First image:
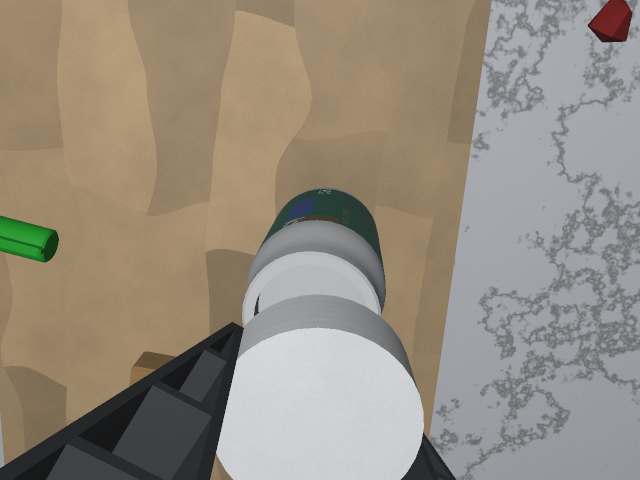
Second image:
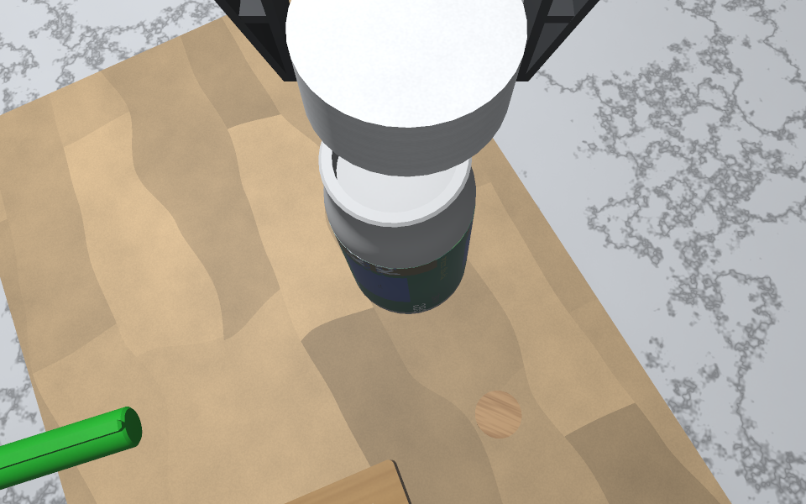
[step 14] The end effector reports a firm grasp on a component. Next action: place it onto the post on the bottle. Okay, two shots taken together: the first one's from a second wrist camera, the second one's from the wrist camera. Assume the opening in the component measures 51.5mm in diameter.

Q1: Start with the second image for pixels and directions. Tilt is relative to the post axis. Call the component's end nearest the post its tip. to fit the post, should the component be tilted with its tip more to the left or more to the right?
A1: right
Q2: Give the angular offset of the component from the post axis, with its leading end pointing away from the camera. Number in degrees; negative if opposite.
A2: -1.0
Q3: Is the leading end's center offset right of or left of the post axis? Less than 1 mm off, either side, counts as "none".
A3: Right
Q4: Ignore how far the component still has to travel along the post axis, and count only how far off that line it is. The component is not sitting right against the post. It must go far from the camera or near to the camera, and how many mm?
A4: Far from the camera, by 1 mm.
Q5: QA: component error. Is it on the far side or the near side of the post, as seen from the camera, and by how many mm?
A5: Near side, 1 mm
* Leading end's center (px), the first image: (317, 381)
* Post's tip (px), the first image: (311, 319)
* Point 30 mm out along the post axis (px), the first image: (304, 356)
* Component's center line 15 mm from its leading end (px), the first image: (317, 408)
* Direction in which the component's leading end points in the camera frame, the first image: [0.00, -0.27, 0.96]
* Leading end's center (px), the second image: (406, 83)
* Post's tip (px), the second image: (394, 153)
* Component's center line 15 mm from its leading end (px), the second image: (406, 46)
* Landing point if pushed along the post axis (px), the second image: (411, 154)
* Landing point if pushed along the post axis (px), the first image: (323, 327)
